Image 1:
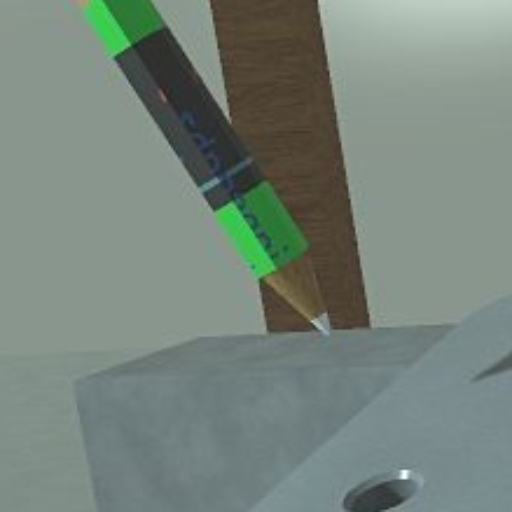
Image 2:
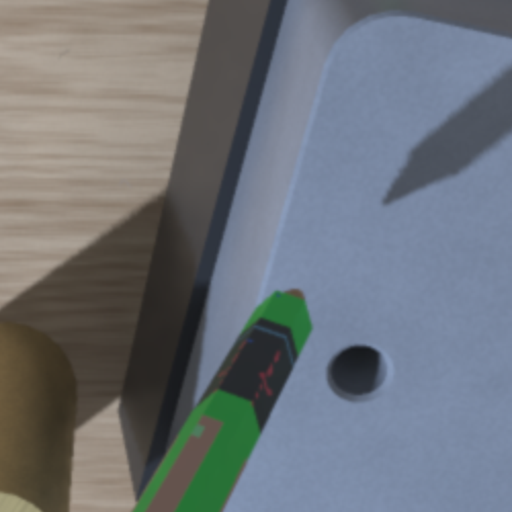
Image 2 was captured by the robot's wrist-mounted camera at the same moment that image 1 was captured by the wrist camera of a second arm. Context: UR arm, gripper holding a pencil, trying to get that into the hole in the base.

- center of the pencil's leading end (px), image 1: (329, 333)
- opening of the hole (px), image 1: (383, 491)
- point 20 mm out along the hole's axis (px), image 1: (328, 345)
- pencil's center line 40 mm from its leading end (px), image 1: (153, 61)
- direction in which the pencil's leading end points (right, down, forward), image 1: [0.50, 0.83, 0.23]
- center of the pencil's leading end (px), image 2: (299, 289)
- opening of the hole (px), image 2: (360, 372)
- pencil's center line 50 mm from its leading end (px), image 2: (211, 450)
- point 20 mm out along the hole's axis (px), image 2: (382, 444)
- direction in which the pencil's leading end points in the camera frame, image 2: [0.33, -0.22, 0.92]
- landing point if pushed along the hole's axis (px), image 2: (289, 251)
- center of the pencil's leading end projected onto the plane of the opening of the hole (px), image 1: (361, 420)
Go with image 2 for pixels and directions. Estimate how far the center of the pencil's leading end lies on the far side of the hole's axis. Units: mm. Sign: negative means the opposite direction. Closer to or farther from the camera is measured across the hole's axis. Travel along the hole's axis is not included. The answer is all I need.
-22.6
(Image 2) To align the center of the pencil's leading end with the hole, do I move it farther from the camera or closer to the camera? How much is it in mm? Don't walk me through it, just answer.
farther, 22.6 mm
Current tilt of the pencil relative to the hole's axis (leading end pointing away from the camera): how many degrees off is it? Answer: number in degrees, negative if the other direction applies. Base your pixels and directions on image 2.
+10.1
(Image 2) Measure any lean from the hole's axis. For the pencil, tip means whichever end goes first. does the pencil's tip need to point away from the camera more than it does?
no
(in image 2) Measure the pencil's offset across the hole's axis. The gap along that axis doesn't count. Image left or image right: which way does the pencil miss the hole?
Image left
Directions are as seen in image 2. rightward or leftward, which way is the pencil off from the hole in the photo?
leftward
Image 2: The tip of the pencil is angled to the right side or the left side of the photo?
It is angled to the right side.
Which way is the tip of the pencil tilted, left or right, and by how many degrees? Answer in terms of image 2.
Right, 15.2 degrees
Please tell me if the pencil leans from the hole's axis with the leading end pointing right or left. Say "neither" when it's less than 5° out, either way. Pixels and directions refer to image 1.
right
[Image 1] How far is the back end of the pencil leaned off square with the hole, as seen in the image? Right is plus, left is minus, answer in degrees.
-12.3°
